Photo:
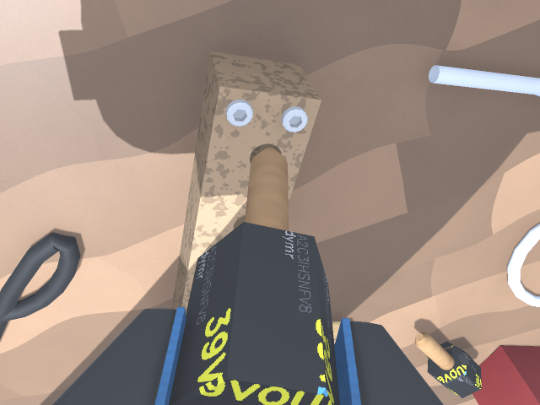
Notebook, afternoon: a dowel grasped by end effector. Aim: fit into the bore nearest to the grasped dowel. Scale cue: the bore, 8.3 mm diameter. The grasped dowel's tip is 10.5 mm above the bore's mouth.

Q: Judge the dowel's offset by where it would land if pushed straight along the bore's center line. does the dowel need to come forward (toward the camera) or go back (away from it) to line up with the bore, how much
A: back, 7.9 mm
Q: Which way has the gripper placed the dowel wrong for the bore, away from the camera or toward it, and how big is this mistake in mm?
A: Toward the camera, 7.9 mm.
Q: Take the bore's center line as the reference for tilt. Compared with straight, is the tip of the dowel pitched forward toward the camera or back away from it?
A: The tip is pitched back away from the camera.
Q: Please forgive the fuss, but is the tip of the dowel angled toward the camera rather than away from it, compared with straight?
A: No
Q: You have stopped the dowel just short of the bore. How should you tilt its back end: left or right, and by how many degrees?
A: Right, 12°
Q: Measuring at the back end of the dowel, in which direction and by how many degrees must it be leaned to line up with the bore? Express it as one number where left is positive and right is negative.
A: -12°
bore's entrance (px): (265, 157)
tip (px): (269, 154)
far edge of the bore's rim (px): (270, 170)
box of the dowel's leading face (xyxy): [261, 147, 277, 161]
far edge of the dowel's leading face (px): (271, 161)
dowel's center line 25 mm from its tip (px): (266, 228)
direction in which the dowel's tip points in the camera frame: [0.04, -0.63, 0.78]
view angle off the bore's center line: 35°
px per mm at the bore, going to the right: 3.9
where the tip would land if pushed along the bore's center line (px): (261, 131)
